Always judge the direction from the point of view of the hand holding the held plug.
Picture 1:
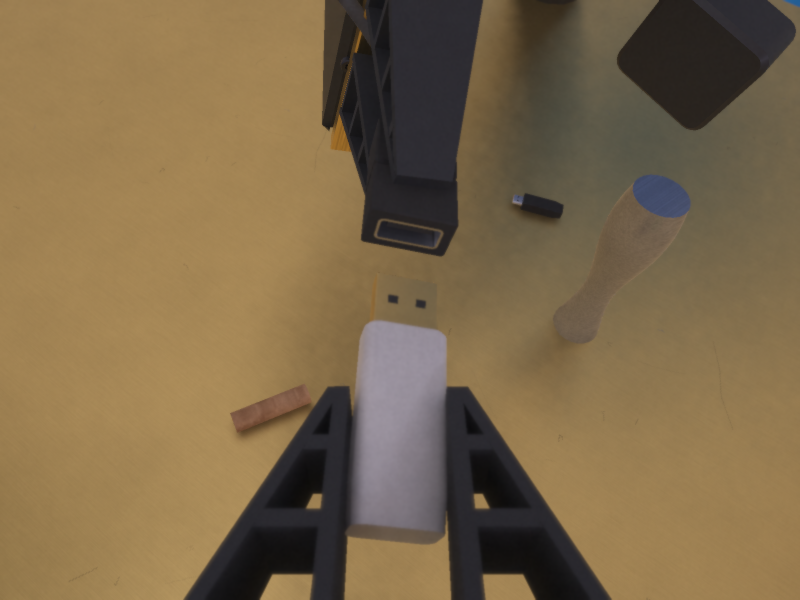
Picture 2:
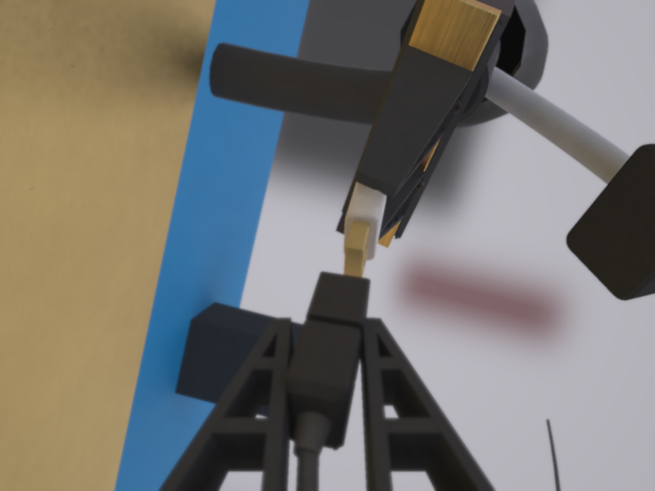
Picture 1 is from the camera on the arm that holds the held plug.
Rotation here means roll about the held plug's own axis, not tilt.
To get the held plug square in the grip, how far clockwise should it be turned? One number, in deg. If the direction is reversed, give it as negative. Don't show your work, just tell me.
-14
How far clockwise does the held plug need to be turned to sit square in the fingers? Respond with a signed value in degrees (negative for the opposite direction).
-14
